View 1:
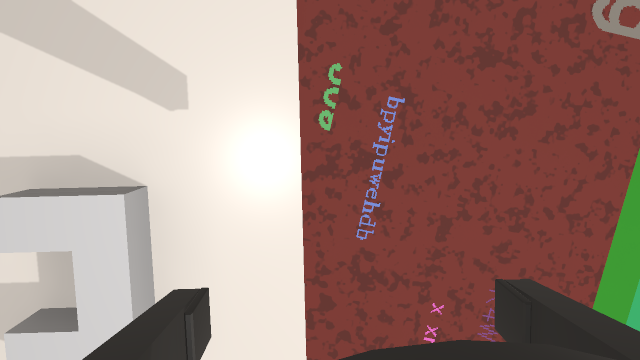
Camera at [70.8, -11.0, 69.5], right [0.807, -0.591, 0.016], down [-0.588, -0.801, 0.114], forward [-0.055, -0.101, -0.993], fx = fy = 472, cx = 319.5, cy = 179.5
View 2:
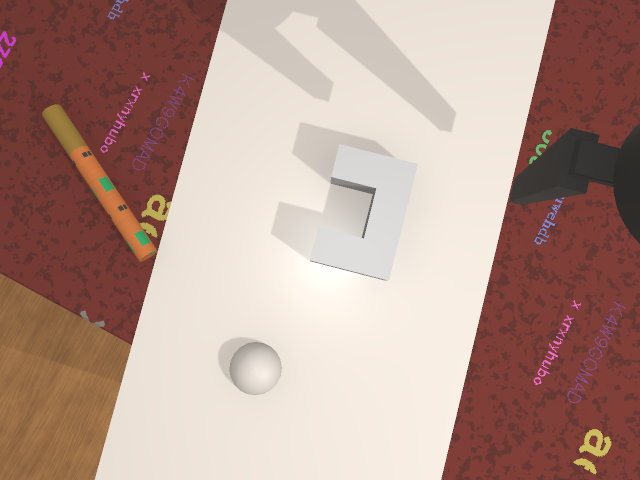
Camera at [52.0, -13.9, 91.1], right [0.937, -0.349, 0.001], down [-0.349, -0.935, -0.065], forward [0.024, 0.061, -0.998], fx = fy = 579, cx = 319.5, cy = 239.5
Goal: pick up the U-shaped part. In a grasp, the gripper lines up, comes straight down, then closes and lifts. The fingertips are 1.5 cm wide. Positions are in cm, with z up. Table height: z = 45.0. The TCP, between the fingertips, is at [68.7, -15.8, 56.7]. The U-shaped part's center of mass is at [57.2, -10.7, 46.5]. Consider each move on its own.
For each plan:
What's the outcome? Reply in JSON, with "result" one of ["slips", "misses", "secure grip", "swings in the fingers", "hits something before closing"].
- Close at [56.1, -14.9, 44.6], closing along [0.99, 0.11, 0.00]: {"result": "hits something before closing"}
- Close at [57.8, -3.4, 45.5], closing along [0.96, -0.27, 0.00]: {"result": "misses"}
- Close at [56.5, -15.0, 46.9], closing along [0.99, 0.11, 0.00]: {"result": "slips"}
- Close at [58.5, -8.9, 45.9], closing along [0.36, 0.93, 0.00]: {"result": "hits something before closing"}
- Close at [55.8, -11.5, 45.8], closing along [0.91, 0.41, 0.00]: {"result": "hits something before closing"}
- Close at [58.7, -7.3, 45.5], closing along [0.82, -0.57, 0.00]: {"result": "secure grip"}
